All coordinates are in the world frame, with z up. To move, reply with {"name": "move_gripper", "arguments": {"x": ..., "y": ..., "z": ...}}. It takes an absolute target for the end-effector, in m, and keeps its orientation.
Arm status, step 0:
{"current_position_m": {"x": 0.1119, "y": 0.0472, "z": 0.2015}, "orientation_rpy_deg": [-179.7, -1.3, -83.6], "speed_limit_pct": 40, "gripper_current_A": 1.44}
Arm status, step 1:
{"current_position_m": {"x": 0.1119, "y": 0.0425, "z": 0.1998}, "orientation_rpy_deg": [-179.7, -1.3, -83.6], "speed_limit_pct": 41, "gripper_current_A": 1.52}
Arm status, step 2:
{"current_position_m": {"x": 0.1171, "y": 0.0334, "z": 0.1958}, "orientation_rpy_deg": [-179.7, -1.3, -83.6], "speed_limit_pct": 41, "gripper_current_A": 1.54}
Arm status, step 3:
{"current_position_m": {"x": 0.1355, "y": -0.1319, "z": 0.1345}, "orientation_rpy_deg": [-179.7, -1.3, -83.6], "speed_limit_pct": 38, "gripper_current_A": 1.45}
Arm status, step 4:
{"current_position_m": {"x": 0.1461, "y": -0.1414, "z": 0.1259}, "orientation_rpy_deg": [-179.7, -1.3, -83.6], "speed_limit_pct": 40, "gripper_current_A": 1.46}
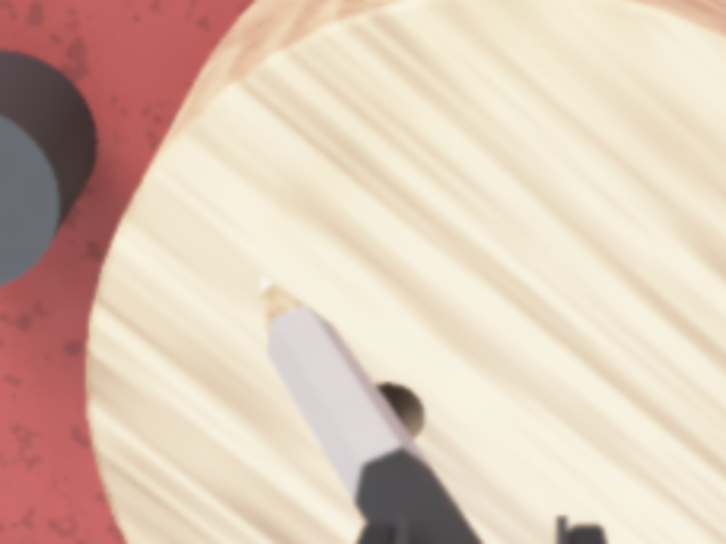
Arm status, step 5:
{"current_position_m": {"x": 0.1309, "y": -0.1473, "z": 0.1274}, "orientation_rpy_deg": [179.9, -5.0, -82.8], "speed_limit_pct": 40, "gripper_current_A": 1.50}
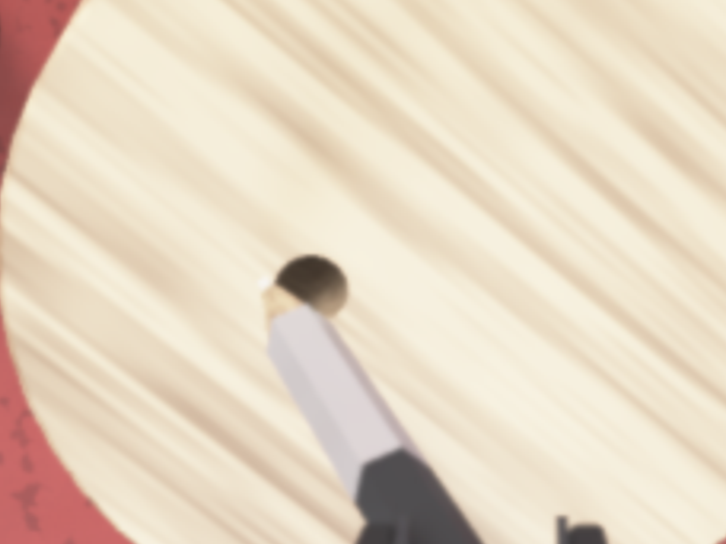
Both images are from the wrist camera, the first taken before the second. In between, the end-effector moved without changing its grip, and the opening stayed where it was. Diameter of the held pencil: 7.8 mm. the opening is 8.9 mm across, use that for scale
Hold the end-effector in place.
{"name": "move_gripper", "arguments": {"x": 0.1309, "y": -0.1473, "z": 0.1274}}

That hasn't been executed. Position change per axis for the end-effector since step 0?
{"x": 0.0190, "y": -0.1945, "z": -0.0741}
